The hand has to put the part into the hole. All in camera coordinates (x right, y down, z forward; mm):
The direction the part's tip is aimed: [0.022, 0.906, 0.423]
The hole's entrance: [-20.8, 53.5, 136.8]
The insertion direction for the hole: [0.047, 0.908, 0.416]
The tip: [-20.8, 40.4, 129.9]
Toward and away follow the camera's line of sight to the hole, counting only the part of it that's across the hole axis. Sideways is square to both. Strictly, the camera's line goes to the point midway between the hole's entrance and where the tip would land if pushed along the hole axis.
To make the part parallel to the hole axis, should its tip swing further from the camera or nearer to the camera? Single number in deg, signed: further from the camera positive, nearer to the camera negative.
-1
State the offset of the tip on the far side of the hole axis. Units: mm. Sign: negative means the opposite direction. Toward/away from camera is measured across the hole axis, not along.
-1.0
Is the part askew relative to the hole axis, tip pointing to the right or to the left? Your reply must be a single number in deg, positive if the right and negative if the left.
-1
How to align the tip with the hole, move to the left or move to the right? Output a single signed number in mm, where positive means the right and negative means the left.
-0.5
